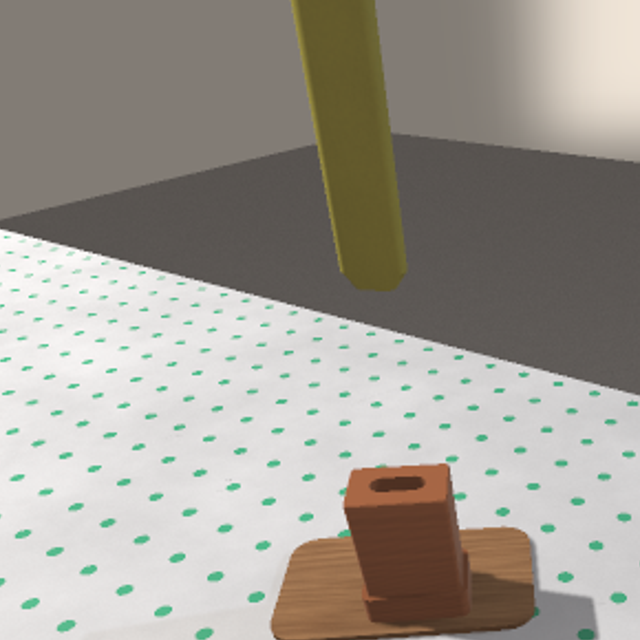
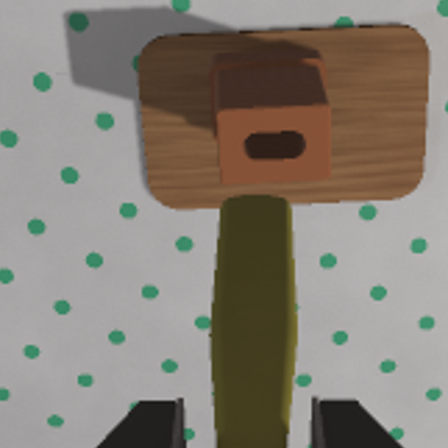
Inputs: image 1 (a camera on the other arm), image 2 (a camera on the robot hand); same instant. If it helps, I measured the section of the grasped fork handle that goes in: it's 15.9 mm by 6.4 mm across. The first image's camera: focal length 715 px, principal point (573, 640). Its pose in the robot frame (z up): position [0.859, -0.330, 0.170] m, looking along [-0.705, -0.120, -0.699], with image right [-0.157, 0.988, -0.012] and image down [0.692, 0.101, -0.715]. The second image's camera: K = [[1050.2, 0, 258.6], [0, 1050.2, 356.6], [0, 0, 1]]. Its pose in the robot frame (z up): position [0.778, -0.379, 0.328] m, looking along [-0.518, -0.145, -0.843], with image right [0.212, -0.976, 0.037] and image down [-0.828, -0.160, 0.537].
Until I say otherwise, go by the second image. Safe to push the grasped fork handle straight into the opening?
Not yet. Tilt the grasped fork handle's back end 2 degrees to the right, pivoting on its leading end. Shift the grasped fork handle 6 mm to the right and 11 mm away from the viewer. Then slide it straight in.
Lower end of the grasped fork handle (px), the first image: (376, 288)
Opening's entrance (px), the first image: (397, 483)
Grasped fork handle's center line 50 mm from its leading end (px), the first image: (335, 17)
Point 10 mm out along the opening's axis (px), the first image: (391, 455)
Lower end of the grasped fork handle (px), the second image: (256, 202)
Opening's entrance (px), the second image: (274, 145)
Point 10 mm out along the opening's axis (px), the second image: (276, 159)
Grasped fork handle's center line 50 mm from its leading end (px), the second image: (254, 314)
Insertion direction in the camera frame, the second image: [-0.04, -0.54, 0.84]
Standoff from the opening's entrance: 61 mm
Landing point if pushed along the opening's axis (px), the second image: (248, 110)
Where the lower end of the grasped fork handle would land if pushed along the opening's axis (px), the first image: (417, 501)
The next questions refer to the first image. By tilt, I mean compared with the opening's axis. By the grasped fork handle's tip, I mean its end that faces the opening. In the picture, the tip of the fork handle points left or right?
left
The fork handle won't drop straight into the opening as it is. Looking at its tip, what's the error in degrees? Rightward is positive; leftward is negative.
-2°
